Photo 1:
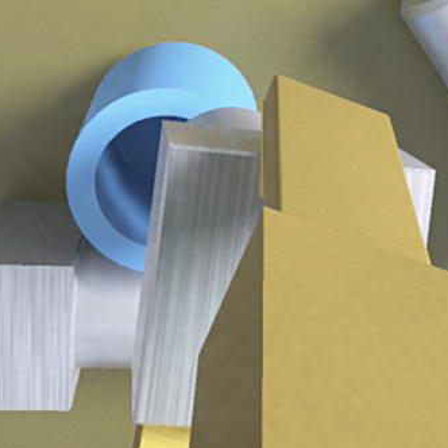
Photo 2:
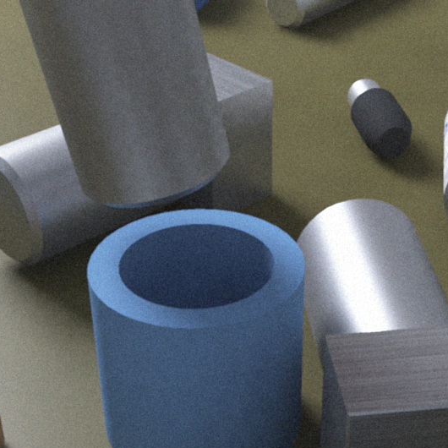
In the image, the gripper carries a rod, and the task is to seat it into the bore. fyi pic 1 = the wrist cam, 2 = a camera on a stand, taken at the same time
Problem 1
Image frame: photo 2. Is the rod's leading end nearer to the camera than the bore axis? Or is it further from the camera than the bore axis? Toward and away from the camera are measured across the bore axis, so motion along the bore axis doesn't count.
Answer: Further

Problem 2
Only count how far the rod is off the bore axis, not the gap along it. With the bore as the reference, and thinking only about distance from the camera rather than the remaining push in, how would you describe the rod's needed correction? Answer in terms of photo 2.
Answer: Closer to the camera

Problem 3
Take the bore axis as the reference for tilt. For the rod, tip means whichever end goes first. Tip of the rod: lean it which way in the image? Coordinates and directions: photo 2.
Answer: Left

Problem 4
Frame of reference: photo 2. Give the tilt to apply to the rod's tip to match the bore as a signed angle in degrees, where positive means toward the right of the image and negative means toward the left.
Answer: -11°

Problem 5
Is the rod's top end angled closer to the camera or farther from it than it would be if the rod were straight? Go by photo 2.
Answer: It's angled farther from the camera.

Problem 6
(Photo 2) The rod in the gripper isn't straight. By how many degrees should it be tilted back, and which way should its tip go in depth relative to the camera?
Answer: 4°, tip away from the camera

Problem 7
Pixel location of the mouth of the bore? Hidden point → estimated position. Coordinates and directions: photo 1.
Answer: [165, 182]

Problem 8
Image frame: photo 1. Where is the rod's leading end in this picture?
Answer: [229, 179]

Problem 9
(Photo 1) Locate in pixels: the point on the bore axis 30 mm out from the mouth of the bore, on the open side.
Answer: [157, 241]

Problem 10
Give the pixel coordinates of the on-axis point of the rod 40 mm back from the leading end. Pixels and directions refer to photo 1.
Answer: [251, 223]

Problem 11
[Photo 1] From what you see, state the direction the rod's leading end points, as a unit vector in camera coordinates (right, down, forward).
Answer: [-0.16, 0.02, 0.99]

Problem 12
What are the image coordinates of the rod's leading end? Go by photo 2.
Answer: [157, 175]

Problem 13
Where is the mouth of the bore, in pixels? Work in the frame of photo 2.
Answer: [196, 263]

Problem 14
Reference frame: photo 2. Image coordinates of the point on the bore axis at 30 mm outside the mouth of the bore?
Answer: [190, 128]

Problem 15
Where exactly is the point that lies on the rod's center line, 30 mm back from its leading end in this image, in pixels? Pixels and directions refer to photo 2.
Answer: [117, 34]

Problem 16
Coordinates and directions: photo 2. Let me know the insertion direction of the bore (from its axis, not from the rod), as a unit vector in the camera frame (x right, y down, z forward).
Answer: [-0.01, 0.81, 0.59]

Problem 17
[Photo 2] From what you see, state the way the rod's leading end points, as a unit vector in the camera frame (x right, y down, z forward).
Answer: [0.19, 0.82, 0.54]

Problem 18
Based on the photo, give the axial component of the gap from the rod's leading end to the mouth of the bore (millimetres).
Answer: 13 mm

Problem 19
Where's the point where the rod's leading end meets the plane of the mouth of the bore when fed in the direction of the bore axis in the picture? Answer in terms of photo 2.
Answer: [161, 230]

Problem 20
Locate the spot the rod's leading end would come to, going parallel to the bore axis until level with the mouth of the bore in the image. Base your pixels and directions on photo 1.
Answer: [228, 157]

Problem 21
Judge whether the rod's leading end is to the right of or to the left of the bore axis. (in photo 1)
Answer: Right

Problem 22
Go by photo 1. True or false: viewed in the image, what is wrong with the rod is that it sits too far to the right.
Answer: True

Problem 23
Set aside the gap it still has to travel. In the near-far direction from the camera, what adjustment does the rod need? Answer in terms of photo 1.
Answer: Move it farther from the camera.

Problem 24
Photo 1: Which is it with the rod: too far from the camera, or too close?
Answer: Too close to the camera, 7 mm.

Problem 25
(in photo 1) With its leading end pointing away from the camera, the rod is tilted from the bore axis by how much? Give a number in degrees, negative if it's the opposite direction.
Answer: 11

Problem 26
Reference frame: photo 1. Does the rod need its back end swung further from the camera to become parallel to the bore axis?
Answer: Yes
